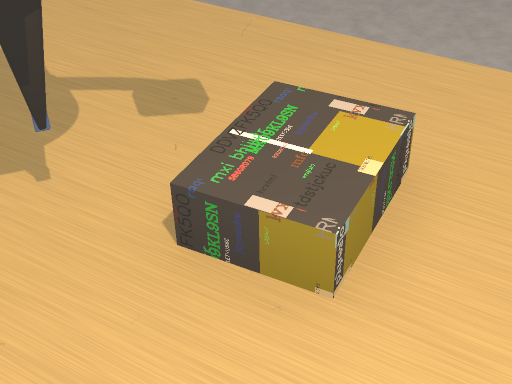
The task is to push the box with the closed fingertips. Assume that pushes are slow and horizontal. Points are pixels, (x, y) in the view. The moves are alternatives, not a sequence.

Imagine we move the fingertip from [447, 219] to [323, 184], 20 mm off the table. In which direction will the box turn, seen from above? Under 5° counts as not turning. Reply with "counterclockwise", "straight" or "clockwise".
straight

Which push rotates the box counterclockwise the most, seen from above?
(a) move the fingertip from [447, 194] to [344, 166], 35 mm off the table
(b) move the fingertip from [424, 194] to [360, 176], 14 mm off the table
(b)

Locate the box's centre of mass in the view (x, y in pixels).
[300, 176]

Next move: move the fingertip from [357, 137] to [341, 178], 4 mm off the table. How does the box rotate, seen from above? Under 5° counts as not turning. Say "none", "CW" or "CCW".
CW

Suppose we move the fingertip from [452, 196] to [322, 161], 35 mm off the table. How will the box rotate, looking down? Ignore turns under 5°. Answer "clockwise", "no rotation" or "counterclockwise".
no rotation

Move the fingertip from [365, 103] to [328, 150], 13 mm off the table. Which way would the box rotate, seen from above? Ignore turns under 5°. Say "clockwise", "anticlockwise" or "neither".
neither

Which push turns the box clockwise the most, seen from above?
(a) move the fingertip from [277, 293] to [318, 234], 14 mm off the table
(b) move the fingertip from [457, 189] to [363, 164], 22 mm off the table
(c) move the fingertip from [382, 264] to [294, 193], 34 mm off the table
(c)

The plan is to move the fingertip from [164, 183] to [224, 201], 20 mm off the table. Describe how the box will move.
It slides, and turns counterclockwise by about 15° (seen from above).

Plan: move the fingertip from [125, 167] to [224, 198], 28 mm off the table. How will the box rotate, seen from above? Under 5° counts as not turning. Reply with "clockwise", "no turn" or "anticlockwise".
anticlockwise

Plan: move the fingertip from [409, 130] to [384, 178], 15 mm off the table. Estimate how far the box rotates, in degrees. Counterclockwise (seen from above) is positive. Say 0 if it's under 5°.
-21
